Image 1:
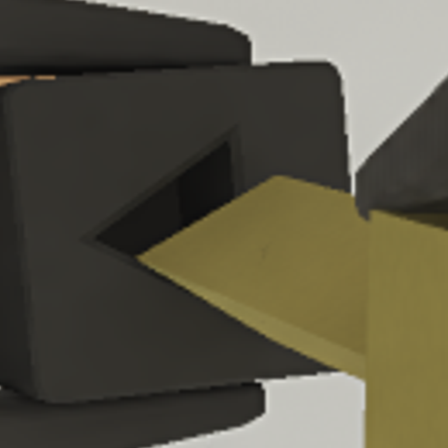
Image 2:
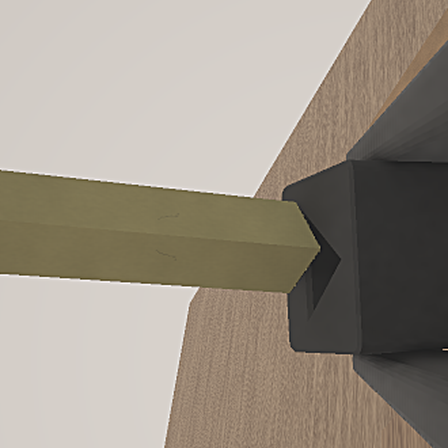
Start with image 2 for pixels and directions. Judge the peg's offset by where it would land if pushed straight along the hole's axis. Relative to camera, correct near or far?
Near

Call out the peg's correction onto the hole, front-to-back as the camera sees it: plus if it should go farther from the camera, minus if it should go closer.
-2 mm

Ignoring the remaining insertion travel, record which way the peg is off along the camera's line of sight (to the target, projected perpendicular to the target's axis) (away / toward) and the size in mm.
Away, 2 mm

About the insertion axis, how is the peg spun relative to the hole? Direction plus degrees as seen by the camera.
CW 5.1°

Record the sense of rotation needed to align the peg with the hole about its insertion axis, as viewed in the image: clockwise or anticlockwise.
anticlockwise

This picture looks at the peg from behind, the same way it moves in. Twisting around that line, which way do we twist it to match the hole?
Counterclockwise.

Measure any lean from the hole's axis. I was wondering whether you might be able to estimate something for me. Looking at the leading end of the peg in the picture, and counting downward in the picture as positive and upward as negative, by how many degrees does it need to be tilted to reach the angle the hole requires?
-5.7°

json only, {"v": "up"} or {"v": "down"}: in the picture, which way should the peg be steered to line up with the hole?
{"v": "down"}
